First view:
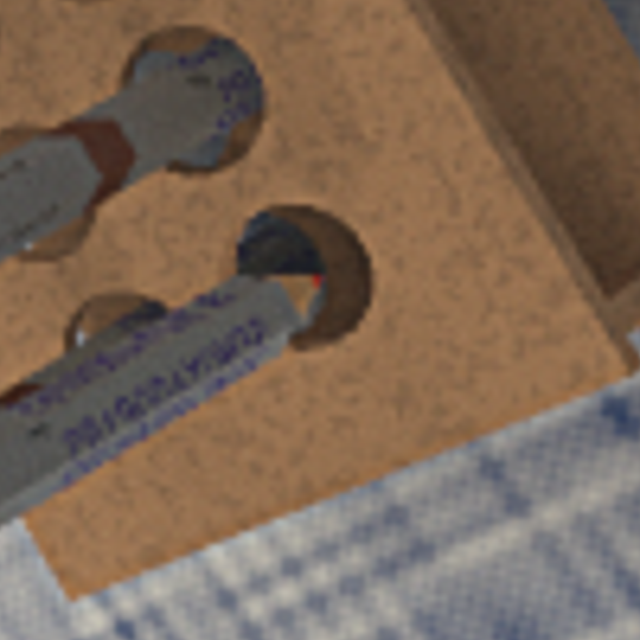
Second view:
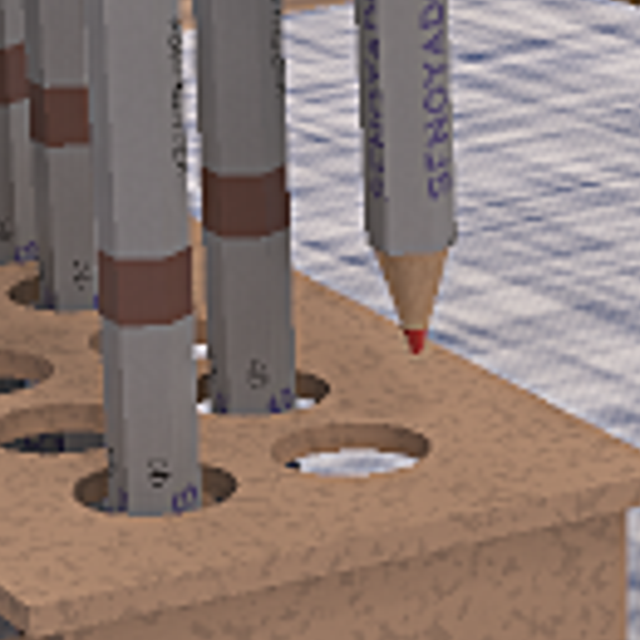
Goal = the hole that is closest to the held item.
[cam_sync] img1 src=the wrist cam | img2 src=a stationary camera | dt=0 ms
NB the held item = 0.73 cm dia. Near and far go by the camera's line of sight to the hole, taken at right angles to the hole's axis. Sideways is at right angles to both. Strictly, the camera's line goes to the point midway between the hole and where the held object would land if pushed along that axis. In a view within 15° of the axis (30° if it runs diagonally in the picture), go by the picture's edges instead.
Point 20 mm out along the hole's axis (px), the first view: (167,361)
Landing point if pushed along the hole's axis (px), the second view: (418,436)
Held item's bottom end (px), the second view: (416,353)
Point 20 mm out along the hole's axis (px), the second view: (342,208)
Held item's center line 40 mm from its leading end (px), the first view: (30,451)
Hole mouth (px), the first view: (295,277)
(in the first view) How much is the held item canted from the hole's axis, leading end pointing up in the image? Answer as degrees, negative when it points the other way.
-1
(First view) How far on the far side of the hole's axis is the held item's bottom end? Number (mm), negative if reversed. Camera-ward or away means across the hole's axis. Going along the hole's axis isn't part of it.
-6.0
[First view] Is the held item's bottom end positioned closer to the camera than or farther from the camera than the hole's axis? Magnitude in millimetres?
Closer, 6.0 mm
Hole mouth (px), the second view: (350,448)
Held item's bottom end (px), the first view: (317,278)
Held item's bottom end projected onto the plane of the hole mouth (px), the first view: (361,249)
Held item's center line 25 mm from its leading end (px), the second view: (403,49)
